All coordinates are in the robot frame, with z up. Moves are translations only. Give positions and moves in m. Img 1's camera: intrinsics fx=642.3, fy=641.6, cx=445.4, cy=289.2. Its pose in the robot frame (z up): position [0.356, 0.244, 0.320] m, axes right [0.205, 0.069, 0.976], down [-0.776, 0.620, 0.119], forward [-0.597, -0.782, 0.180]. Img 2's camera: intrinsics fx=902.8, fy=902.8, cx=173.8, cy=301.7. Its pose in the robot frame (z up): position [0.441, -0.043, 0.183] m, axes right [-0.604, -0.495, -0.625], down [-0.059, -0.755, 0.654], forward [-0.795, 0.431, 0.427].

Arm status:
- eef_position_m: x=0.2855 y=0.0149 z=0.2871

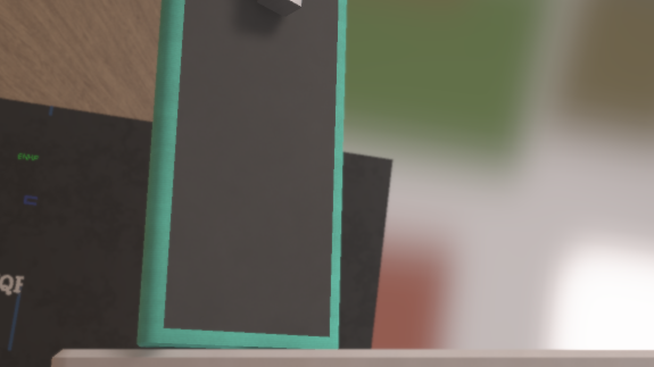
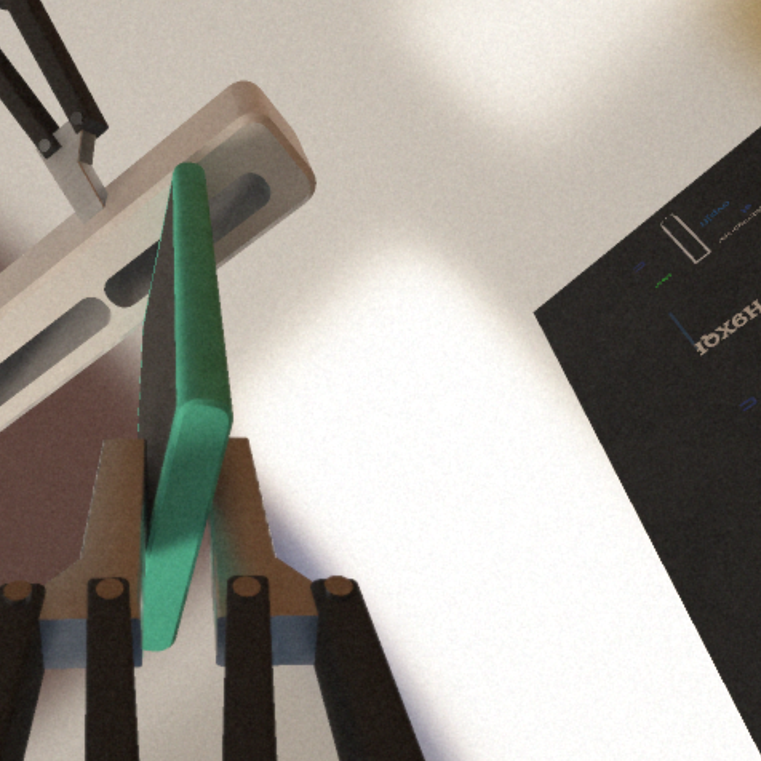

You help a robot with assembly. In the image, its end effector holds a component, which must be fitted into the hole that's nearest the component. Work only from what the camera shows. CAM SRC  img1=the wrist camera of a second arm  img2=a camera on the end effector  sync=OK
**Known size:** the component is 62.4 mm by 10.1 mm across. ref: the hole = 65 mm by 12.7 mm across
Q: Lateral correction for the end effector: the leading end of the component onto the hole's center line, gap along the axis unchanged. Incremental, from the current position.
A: x=-0.0012 y=-0.0004 z=-0.0051
